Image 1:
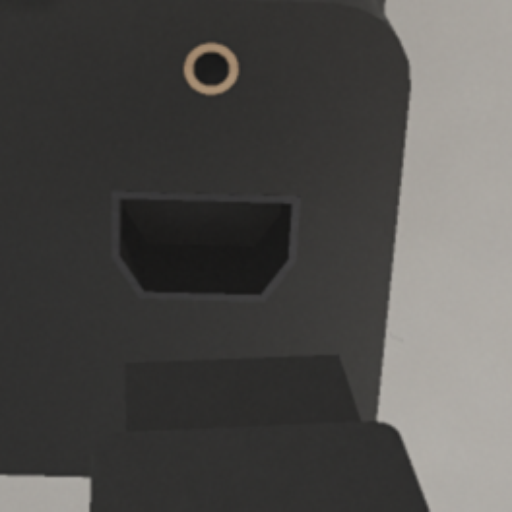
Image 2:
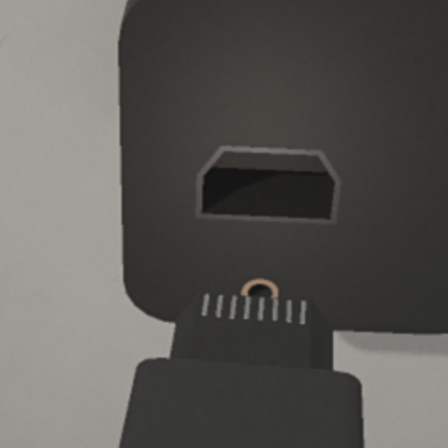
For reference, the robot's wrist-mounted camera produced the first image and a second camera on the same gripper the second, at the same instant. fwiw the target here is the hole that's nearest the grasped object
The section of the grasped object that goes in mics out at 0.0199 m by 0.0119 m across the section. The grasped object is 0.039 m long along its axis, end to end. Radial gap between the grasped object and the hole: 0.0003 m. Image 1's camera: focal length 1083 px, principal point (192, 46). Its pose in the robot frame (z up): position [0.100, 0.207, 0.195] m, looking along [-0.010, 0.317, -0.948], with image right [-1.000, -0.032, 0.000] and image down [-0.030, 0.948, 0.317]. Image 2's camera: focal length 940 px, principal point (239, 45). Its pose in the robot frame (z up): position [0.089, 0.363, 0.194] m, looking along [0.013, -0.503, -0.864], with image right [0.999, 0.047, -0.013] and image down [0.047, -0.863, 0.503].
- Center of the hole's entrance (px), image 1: (204, 247)
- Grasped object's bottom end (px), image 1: (231, 411)
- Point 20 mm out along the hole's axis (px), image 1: (206, 343)
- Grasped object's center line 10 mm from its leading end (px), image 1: (243, 485)
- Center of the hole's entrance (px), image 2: (268, 185)
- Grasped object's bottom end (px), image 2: (254, 329)
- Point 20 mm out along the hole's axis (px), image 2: (270, 277)
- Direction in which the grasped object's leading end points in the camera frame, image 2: [0.08, -0.50, 0.86]
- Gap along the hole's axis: 3.00 cm
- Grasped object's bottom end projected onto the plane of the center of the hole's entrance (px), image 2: (254, 181)
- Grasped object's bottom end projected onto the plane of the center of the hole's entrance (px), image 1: (222, 253)
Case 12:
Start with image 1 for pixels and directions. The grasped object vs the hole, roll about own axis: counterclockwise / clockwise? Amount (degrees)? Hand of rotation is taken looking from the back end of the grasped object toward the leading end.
Counterclockwise, 1.8°
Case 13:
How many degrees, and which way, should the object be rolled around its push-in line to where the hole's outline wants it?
1.8° clockwise.
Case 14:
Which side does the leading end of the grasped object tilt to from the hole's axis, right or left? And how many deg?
Left, 3.9°
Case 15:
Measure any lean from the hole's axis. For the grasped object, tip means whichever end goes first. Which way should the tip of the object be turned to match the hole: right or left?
Right
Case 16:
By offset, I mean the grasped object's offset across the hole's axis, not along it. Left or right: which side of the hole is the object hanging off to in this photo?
right
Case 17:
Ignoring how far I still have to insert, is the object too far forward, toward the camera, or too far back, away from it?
It's too far back.
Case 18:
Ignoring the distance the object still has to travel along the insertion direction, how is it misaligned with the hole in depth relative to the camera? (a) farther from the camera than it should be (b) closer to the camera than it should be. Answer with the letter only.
a
